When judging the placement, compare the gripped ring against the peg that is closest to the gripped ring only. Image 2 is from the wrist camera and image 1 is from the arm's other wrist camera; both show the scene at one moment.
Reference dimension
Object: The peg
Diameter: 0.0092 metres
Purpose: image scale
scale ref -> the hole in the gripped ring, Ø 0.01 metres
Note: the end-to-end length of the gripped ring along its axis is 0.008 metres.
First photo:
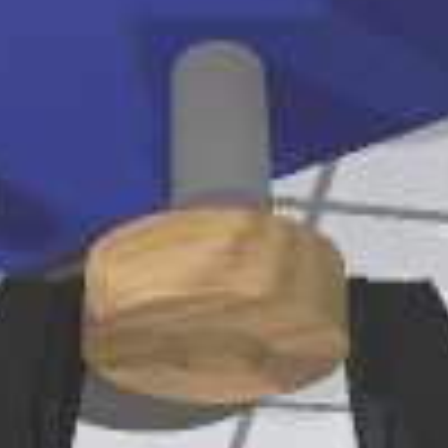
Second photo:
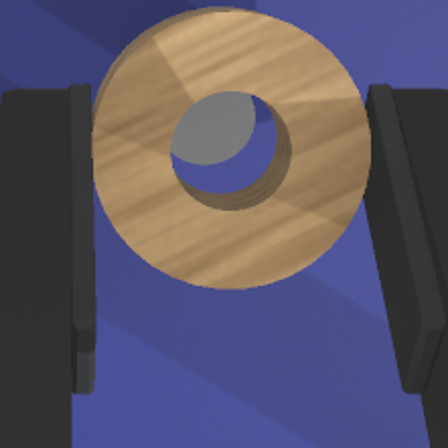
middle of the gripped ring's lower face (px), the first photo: (215, 269)
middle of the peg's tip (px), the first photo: (223, 220)
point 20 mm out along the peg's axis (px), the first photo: (230, 398)
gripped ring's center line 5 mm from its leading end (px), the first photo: (215, 319)
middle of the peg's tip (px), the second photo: (205, 118)
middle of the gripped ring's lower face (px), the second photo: (220, 137)
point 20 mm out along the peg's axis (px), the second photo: (223, 203)
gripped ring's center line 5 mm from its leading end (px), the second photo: (226, 145)
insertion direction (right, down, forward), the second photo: [0.03, -0.28, 0.96]
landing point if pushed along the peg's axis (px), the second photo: (215, 116)
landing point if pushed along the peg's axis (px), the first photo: (214, 222)
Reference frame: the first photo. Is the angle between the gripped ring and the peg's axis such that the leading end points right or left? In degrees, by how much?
2° right
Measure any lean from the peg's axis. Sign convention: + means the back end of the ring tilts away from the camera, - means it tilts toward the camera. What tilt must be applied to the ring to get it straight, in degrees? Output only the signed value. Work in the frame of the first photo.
-13
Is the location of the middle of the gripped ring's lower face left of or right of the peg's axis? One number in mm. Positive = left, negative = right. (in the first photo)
0.9
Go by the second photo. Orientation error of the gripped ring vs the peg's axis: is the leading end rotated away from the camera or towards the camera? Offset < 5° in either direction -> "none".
away
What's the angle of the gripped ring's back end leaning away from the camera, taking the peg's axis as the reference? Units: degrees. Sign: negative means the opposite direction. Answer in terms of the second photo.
-12
